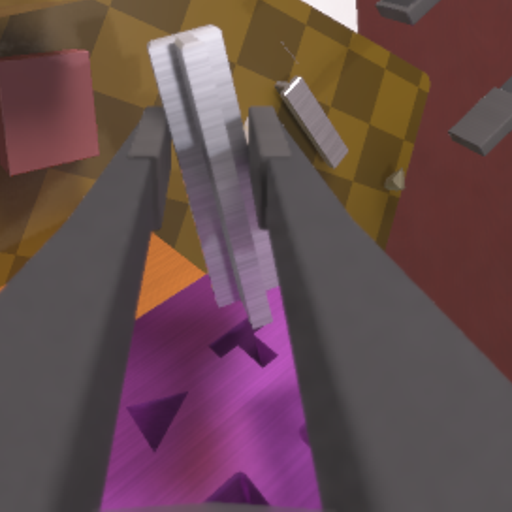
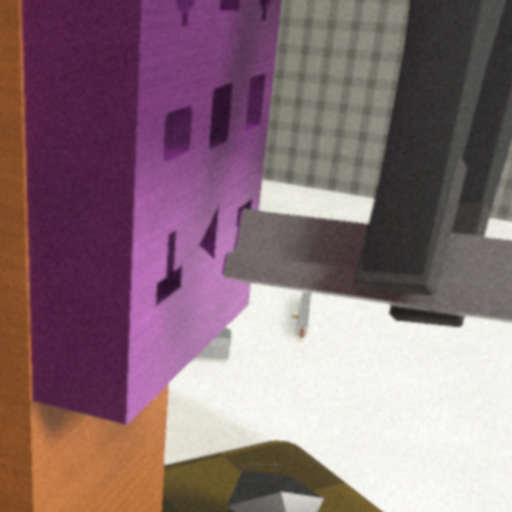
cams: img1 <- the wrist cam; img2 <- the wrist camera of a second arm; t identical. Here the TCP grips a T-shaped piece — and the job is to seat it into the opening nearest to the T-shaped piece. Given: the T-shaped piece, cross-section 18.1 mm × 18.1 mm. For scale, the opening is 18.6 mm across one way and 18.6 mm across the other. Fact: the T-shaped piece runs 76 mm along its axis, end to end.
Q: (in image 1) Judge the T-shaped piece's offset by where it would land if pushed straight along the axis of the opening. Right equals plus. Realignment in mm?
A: -3.5 mm

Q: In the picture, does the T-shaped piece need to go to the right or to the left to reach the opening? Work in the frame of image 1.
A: It needs to go to the left.

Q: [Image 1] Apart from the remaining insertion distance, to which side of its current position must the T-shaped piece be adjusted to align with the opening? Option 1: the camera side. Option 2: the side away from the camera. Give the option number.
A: 2

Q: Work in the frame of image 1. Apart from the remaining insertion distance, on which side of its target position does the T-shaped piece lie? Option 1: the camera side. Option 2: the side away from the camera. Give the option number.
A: 1

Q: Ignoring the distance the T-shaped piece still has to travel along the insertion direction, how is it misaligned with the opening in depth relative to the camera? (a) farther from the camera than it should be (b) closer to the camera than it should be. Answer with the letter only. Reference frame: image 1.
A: b

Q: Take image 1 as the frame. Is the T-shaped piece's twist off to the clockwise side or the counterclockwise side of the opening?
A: clockwise
